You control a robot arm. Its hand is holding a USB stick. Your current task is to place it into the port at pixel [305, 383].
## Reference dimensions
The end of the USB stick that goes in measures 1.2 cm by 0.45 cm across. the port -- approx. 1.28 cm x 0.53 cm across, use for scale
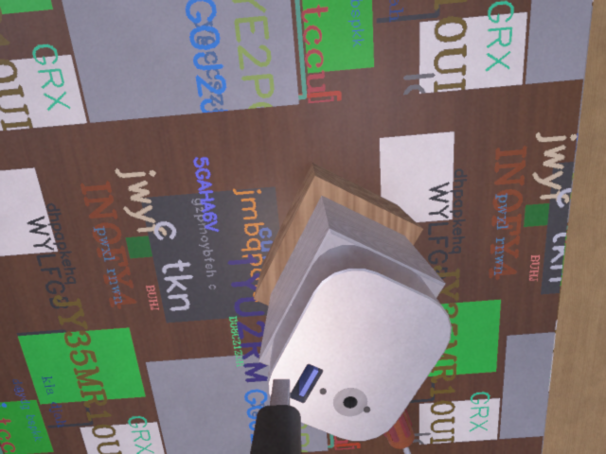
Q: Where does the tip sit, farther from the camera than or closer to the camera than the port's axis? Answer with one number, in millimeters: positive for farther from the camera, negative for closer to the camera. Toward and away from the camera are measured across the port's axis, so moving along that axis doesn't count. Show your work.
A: Tip at (281, 398), port at (305, 383)
Gap along the axis ≈ 6.5 mm
Pushed straight in, it lands at (283, 382)
Its miss has a component of 0.7 px closer to the camera
Scale that way ≈ 2.98 px/mm
Offset = 0.7 / 2.98 = 0.2 mm
Answer: -0.2
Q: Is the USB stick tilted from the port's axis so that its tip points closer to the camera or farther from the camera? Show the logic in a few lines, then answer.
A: Tip at (281, 398)
10 mm back along its center line: (279, 424)
If it were straight, that would be at (279, 427)
The difference has a component of 3.4 px closer to the camera
At about 3.37 px/mm, that's 3.4 / 3.37 = 1.0 mm
Its rear end leans asin(1.0 / 10) = 6° that way, so its tip points farther from the camera
Answer: farther
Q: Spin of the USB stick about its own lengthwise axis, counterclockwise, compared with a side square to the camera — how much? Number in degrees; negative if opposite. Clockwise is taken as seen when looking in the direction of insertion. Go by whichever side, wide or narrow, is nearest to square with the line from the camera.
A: 6
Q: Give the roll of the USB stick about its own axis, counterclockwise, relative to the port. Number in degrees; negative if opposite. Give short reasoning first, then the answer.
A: Across its tip, its midline runs from (273, 398) to (290, 398)
Matched to the port, that would run from (274, 395) to (289, 401)
So it's rolled about 27° counterclockwise
Answer: 27
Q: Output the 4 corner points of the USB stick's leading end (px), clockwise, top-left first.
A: (272, 378), (289, 378), (290, 418), (274, 418)
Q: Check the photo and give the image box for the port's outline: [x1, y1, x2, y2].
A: [287, 362, 324, 404]
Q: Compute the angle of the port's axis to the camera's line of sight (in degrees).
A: 39°
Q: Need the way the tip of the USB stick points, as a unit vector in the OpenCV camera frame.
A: [0.00, -0.18, 0.98]
